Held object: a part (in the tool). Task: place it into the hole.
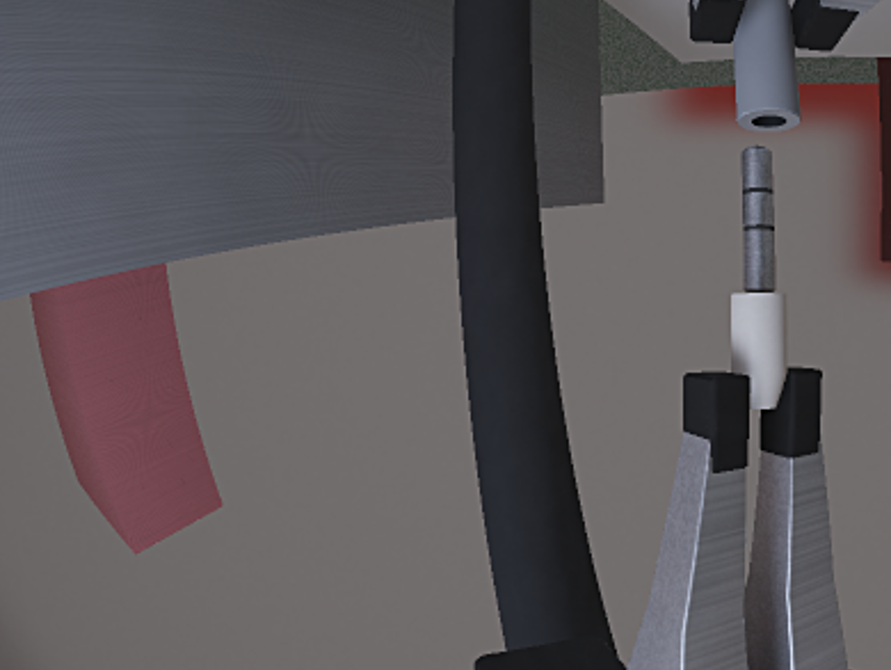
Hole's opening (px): [769, 121]
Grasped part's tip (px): [756, 149]
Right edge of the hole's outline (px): [786, 121]
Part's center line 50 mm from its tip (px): [758, 394]
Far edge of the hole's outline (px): [769, 127]
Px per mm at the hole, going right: 4.9
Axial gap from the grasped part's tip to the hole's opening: 4.8 mm
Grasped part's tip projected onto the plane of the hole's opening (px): [755, 127]
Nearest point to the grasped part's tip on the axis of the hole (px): [770, 143]
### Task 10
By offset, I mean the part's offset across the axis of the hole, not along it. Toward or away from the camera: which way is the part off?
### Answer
Away from the camera
